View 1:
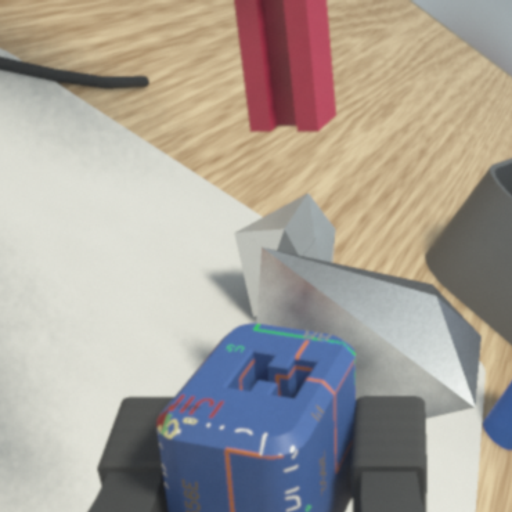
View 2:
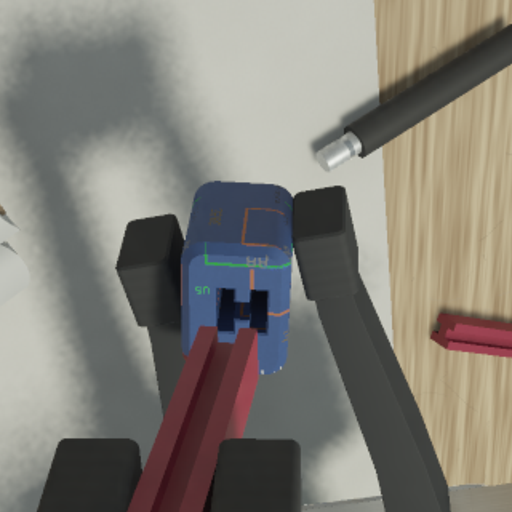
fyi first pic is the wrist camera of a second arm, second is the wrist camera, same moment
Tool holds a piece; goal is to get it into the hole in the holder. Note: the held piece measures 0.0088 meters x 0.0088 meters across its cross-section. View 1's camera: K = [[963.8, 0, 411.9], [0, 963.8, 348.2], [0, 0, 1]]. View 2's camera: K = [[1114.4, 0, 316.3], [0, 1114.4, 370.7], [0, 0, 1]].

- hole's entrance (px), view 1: (272, 372)
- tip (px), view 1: (294, 123)
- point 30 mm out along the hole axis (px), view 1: (259, 156)
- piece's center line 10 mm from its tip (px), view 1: (286, 41)
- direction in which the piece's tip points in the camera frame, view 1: [0.05, 0.90, 0.44]
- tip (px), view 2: (229, 352)
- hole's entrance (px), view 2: (241, 311)
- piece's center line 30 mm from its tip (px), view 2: (191, 468)
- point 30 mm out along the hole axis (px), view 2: (229, 414)
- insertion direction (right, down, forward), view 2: [0.01, -0.59, 0.81]
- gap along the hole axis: 30.1 mm
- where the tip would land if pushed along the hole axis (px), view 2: (242, 253)
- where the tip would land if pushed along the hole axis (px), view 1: (302, 327)
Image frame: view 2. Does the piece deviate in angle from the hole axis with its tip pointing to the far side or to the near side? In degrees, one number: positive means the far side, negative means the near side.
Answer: 4
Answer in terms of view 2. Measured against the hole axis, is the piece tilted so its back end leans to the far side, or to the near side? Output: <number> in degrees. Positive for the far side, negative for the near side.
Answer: -4
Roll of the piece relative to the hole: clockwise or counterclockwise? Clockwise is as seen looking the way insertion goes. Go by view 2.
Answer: counterclockwise
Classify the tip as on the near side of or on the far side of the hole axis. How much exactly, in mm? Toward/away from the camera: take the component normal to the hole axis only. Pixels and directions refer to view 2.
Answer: near side, 12.1 mm
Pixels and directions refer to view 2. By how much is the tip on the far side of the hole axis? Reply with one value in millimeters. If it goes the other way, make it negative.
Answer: -12.1
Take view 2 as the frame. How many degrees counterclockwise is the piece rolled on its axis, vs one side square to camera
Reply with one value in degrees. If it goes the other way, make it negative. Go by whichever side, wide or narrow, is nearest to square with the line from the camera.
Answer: 18
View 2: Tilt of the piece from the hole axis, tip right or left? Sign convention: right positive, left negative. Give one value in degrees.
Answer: 6
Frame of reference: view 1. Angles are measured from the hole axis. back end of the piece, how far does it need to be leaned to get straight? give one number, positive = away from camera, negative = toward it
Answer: -6°
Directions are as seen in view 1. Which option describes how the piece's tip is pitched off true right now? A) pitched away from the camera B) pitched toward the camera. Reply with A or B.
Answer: B
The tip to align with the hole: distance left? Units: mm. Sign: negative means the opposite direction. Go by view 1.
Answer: 4.4
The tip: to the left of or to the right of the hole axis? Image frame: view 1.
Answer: right
